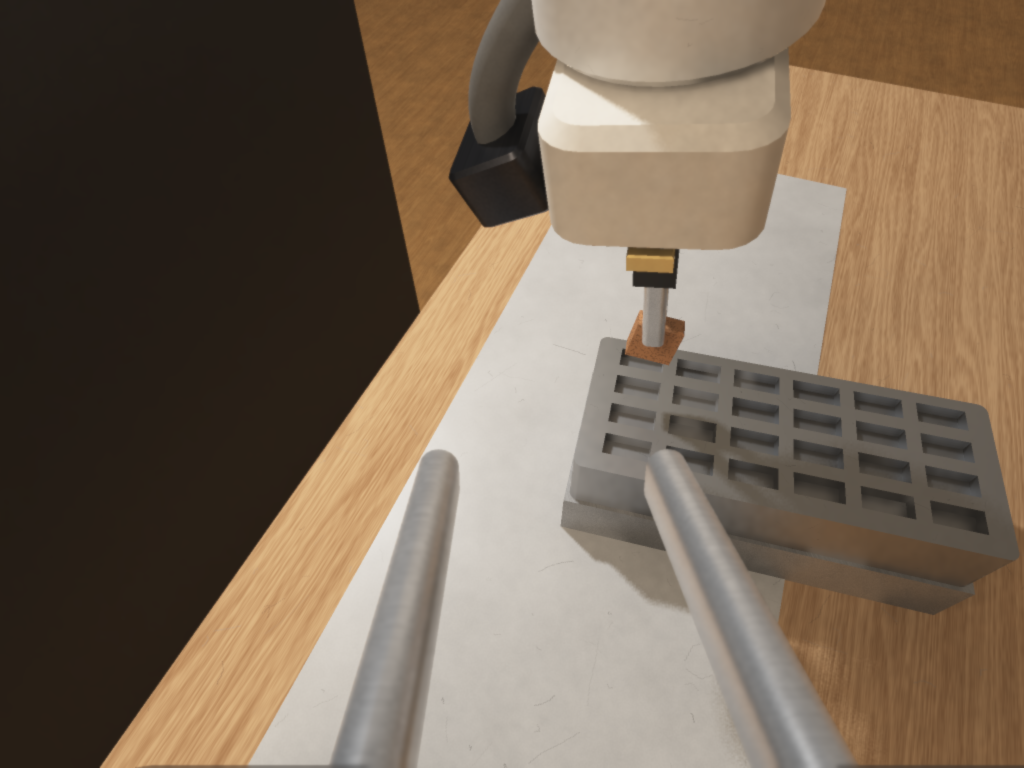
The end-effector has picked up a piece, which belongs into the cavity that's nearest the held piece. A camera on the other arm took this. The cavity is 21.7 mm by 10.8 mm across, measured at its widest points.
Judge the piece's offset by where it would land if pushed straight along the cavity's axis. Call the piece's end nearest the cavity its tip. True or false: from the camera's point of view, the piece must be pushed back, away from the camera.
True
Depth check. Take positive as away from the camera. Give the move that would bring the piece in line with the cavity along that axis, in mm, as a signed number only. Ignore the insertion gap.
+3.1
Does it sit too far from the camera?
No.
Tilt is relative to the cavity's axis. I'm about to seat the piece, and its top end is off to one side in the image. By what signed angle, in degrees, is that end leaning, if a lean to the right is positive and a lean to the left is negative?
8°
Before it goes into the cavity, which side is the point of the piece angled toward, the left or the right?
It's angled toward the left.
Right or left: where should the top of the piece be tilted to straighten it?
left
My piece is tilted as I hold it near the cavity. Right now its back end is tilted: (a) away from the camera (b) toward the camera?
a
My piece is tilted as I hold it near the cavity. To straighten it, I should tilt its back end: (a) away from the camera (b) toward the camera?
b
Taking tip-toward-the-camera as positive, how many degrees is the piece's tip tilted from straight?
5 degrees
